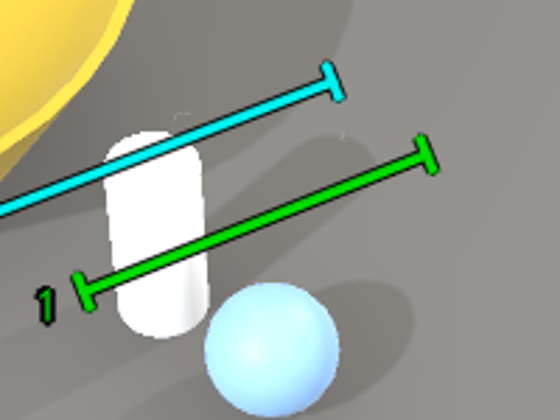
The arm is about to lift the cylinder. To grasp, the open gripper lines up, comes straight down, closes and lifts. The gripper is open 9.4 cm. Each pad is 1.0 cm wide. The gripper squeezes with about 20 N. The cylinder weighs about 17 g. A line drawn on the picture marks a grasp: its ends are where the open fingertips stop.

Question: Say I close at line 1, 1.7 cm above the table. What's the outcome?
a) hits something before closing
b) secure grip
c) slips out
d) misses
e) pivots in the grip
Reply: b
